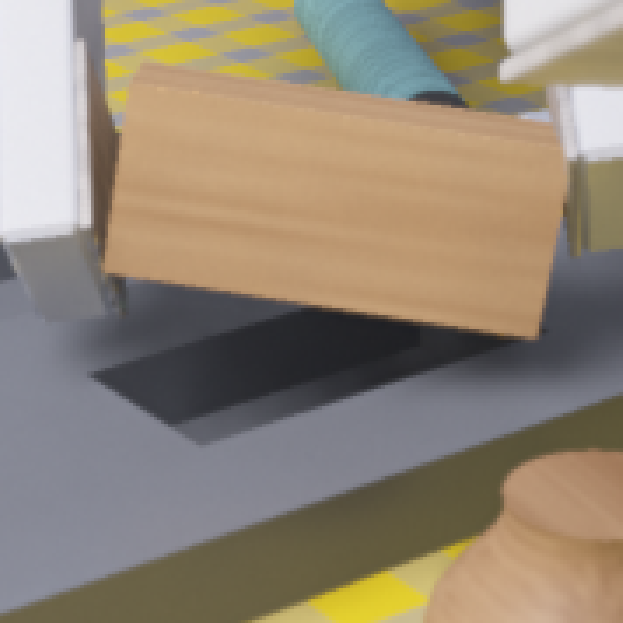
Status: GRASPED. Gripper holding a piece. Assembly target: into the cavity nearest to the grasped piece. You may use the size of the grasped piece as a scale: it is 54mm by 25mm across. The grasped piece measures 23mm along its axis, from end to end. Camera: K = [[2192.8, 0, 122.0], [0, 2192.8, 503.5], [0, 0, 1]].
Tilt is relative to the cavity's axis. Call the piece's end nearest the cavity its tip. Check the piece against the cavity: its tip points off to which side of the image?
Left
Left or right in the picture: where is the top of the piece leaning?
Right
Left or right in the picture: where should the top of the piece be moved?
Left
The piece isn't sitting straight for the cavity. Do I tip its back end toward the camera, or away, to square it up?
Toward
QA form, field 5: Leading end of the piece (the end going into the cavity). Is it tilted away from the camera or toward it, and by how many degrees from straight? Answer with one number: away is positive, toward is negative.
-11°
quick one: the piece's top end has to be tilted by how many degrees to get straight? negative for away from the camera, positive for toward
+11°
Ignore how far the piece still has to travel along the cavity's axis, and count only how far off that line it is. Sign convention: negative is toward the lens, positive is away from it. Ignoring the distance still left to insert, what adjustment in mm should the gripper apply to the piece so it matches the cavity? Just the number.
3.2
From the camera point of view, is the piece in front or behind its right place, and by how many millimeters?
In front, 3.2 mm
